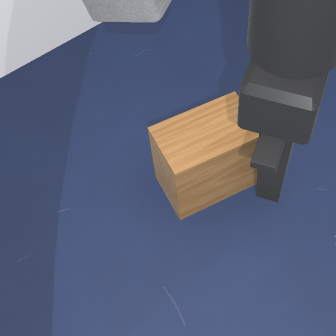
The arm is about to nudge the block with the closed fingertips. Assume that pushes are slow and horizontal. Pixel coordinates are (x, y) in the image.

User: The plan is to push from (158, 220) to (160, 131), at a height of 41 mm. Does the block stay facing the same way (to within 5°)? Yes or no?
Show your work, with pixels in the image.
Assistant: In the image, it goes mostly up.
The center of mass is at (206, 156). Projected to the push's height, it's at (206, 148).
The push's line passes left of the center of mass.
Pushing up, left of the center of mass, turns it clockwise.
Answer: No
